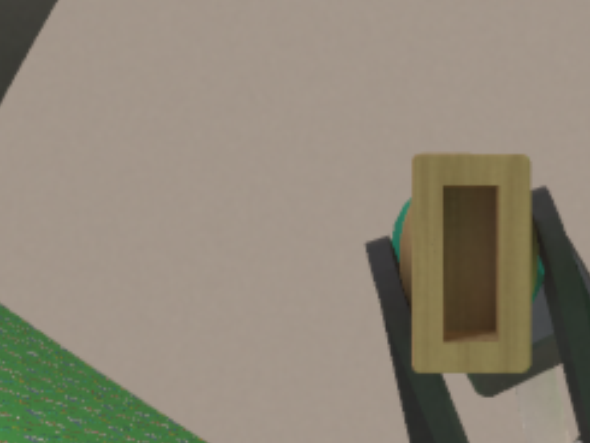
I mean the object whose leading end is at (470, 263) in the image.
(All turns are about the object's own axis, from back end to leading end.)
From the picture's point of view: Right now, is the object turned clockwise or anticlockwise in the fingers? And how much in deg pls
18° clockwise
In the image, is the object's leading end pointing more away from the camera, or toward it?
toward
